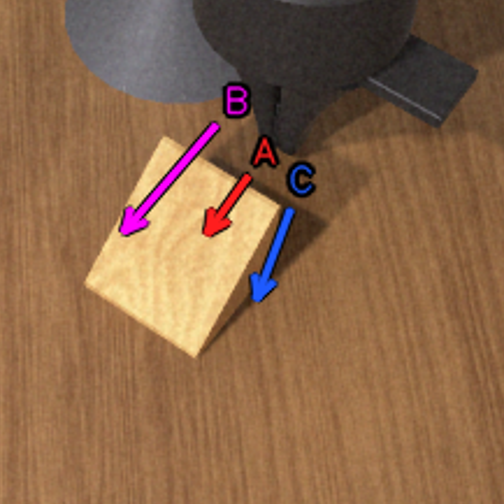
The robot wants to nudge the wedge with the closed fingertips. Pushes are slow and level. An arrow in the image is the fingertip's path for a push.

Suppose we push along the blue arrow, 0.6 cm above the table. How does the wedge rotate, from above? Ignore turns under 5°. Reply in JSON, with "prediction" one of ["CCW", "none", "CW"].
{"prediction": "CW"}

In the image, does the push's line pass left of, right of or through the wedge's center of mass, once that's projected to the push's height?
Right of it

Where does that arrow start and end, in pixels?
From (289, 211) to (257, 297)
